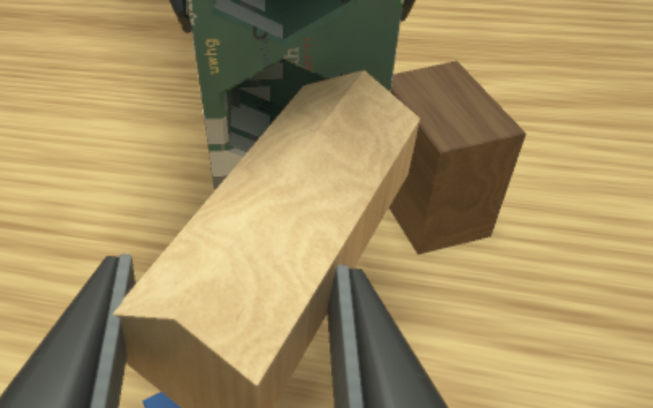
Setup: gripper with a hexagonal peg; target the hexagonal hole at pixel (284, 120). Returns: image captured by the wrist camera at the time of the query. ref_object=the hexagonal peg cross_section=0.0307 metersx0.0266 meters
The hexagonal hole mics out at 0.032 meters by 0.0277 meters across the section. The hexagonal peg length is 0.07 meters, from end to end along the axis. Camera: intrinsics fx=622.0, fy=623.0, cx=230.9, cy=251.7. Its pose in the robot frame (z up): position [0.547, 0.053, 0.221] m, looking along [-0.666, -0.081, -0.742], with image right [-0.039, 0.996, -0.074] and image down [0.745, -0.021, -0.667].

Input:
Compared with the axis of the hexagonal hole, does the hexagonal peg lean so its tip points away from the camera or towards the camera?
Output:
away

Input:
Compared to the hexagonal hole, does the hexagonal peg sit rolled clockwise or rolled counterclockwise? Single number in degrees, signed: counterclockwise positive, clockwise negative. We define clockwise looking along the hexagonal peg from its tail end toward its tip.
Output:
-1

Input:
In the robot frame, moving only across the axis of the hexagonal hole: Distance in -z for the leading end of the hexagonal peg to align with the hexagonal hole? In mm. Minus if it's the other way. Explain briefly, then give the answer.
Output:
Move right ≈ -16.0 mm, along [0.00, 1.00, 0.10]
Move away from the camera ≈ 1.4 mm, along [-0.04, 0.10, -0.99]
z: -16.0 × 0.1 + 1.4 × -0.99 = -3.0 mm
Answer: 3.0

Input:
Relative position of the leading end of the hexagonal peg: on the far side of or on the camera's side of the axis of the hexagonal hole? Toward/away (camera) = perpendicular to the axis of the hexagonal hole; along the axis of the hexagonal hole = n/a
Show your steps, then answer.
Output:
Tip at (356, 130), hexagonal hole at (284, 120)
Gap along the axis ≈ 8.2 mm
Pushed straight in, it lands at (352, 107)
Its miss has a component of 4.8 px towards the camera
Scale that way ≈ 3.42 px/mm
Offset = 4.8 / 3.42 = 1.4 mm
Answer: camera's side

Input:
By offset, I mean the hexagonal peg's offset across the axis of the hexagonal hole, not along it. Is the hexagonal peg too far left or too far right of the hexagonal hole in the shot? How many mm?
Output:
Right, 16.0 mm

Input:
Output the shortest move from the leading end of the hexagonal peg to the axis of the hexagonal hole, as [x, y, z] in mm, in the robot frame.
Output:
[-0.1, -15.8, -3.0]

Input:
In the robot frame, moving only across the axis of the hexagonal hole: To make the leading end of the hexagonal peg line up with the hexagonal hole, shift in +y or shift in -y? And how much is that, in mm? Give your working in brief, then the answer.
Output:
Move right ≈ -16.0 mm, along [0.00, 1.00, 0.10]
Move away from the camera ≈ 1.4 mm, along [-0.04, 0.10, -0.99]
y: -16.0 × 1.0 + 1.4 × 0.1 = -15.9 mm
Answer: -y, 15.9 mm

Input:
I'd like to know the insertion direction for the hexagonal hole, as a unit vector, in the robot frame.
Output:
[-1.00, 0.00, 0.04]

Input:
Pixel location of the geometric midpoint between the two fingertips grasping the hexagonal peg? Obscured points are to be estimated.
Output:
(233, 278)

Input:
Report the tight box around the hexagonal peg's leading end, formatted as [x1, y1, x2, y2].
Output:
[301, 72, 418, 180]

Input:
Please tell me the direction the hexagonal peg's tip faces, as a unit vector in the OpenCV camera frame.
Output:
[0.50, -0.67, 0.55]

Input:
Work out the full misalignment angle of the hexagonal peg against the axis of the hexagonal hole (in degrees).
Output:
28 deg

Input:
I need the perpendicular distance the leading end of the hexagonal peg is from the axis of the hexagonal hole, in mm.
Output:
16.1 mm
